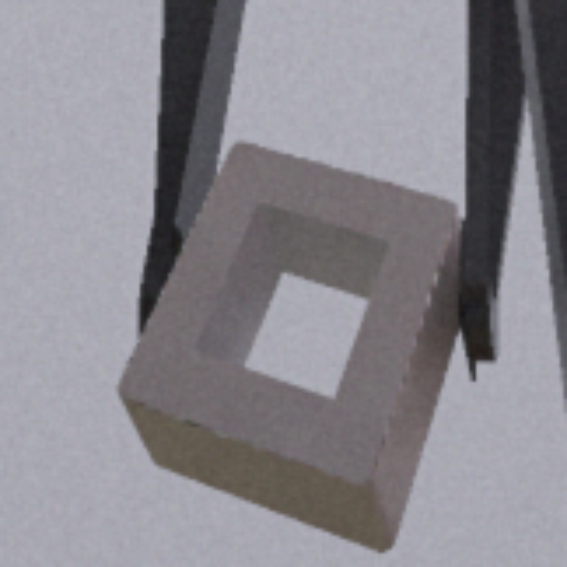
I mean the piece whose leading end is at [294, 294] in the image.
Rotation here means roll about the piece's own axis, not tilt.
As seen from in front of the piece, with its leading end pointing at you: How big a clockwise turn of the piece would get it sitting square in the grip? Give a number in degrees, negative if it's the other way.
-17
